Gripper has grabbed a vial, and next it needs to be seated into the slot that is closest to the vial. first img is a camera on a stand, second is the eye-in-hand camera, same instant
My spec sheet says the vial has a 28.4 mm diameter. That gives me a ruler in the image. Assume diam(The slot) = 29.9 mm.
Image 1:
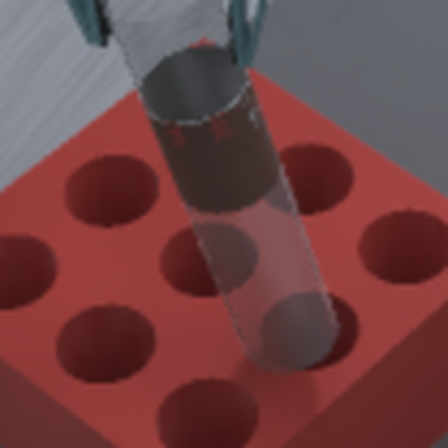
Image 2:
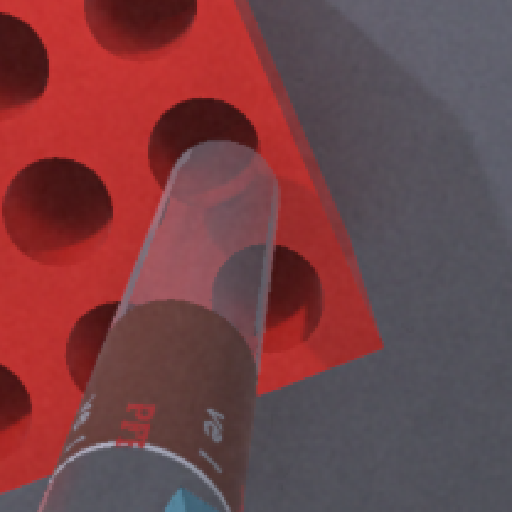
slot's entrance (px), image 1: (309, 330)
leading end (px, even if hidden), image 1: (291, 337)
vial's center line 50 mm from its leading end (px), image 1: (245, 218)
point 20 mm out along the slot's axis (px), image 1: (302, 287)
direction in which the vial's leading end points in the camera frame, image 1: [0.13, 0.57, 0.81]
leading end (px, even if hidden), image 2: (224, 191)
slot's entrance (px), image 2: (204, 153)
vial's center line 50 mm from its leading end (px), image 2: (192, 314)
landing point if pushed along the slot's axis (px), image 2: (224, 180)
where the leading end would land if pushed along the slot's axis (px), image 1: (293, 352)

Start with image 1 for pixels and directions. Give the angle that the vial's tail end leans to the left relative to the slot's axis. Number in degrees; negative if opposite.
7

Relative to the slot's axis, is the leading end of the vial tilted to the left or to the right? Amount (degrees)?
right, 7 degrees

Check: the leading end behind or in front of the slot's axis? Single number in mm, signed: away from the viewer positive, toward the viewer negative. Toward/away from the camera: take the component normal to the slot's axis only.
-7

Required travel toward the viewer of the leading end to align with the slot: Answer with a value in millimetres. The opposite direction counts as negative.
-7

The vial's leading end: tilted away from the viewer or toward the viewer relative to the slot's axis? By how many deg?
toward, 5 degrees

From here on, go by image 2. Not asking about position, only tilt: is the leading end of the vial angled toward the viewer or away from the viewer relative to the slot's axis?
toward

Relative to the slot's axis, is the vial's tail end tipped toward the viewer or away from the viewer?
away
